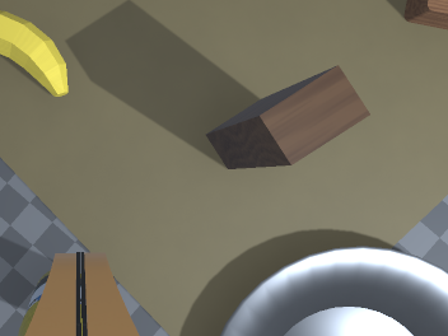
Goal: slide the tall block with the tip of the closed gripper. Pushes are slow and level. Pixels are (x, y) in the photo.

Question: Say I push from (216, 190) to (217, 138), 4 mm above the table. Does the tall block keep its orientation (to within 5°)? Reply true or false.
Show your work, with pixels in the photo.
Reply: In the photo, it goes mostly up.
The center of mass is at (273, 126). Projected to the push's height, it's at (246, 133).
The push's line passes left of the center of mass.
Pushing up, left of the center of mass, turns it clockwise.
Answer: false
